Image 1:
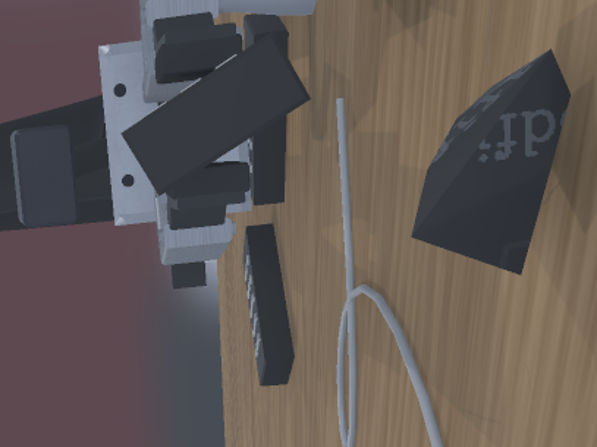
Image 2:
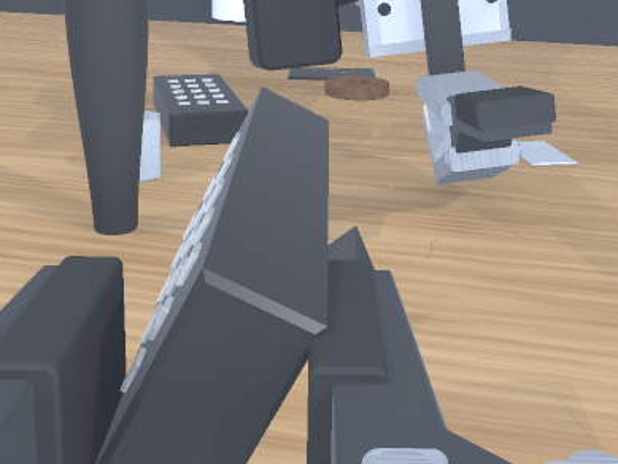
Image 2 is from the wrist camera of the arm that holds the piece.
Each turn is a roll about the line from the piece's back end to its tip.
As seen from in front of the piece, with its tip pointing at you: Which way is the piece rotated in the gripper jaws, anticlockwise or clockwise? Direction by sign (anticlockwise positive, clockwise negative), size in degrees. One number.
27
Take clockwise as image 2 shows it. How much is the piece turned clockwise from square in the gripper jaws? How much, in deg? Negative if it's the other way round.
27
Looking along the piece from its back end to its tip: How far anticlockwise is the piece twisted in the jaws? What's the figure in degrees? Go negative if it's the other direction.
-27
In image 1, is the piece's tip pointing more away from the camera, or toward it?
Toward
